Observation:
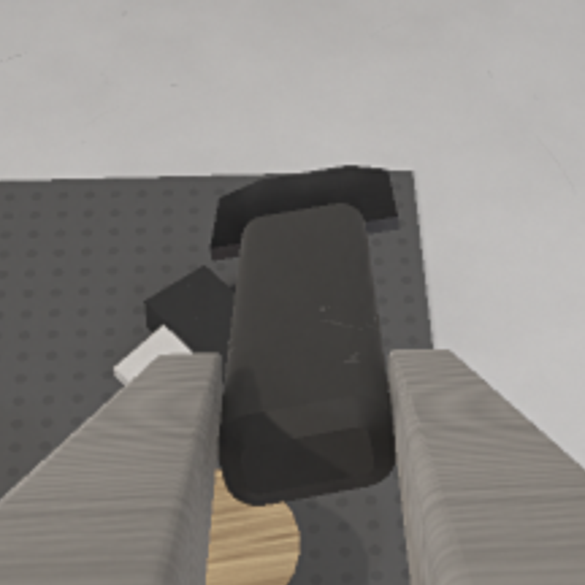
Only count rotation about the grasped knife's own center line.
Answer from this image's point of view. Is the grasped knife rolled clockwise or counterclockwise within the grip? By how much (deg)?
counterclockwise, 10°
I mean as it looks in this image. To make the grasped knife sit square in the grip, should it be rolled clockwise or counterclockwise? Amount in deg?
clockwise, 10°
